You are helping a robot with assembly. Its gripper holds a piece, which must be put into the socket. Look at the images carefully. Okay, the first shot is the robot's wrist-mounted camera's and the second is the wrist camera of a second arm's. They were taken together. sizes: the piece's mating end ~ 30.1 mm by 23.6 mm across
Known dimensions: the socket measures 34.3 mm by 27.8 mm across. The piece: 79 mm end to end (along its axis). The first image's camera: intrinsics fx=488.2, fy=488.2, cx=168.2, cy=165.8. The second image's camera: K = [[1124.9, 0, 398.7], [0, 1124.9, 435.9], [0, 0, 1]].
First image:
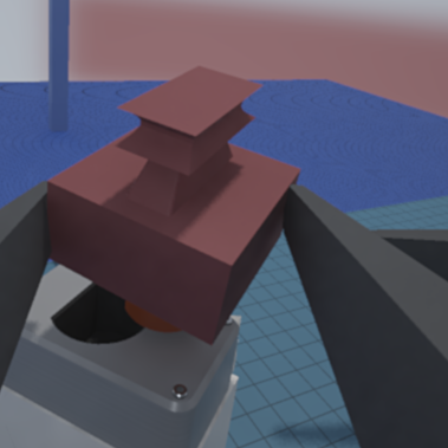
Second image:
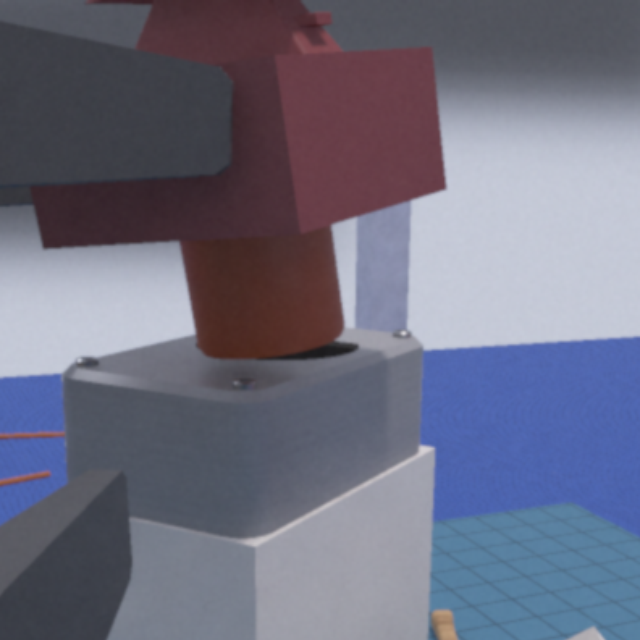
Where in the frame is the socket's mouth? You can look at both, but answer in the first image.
(101, 308)
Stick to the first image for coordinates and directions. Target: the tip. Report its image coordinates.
(163, 300)
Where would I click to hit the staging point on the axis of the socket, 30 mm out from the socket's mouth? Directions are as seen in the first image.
(105, 234)
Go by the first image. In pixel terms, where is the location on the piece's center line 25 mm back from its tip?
(172, 246)
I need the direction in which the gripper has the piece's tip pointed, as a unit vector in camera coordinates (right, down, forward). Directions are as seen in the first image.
[-0.12, 0.86, 0.50]
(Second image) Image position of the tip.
(272, 341)
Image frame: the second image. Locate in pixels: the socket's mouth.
(278, 344)
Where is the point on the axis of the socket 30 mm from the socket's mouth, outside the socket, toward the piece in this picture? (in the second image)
(278, 207)
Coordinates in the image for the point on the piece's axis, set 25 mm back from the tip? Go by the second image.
(253, 218)
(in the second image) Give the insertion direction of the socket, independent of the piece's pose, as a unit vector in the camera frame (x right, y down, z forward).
[-0.03, 0.97, 0.26]
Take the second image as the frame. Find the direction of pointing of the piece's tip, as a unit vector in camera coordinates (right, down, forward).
[0.12, 0.95, 0.29]
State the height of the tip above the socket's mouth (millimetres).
4.6 mm
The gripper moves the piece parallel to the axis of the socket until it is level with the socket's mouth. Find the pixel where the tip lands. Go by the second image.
(272, 364)
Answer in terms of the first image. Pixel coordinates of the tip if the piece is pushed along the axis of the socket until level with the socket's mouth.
(162, 311)
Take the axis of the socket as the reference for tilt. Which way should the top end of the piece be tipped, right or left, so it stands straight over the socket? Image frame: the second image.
It should be tipped right.
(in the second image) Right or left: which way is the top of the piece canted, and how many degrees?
Left, 9 degrees
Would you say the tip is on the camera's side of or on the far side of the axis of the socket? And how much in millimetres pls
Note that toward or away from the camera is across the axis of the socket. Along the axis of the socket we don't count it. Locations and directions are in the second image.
Camera's side, 21.8 mm
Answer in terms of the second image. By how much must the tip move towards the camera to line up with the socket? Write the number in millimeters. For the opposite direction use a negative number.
-21.8
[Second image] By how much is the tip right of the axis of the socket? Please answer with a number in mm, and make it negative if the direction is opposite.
-1.1
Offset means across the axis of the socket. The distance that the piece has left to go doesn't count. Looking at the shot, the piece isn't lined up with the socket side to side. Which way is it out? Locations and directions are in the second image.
Left
